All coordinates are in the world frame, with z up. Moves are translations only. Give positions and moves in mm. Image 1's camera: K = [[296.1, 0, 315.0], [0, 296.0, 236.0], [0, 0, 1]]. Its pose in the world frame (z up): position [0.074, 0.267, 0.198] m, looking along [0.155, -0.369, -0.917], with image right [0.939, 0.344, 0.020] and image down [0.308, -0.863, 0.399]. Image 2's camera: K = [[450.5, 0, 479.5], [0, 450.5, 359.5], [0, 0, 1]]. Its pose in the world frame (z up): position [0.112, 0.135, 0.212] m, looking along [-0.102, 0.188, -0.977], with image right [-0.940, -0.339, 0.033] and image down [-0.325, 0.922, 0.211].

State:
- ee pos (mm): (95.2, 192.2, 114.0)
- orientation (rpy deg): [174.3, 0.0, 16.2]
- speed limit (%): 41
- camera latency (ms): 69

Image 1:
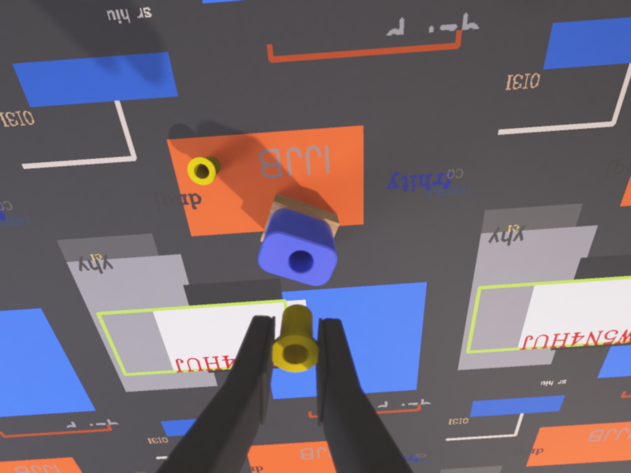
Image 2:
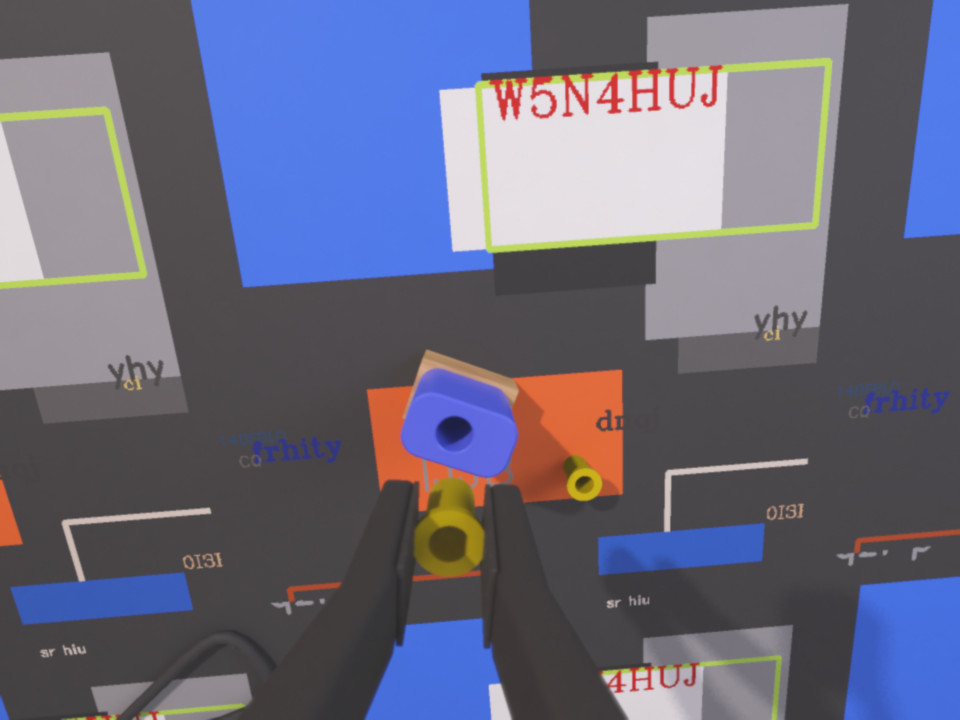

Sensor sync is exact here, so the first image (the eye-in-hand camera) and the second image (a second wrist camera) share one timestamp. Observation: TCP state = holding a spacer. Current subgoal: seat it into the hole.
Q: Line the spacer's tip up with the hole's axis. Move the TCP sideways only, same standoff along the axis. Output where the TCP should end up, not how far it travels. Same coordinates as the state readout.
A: (95.4, 192.3, 114.0)

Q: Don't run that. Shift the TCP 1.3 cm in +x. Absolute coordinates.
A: (108.2, 192.2, 114.0)

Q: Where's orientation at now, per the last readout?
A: [174.3, 0.0, 16.2]
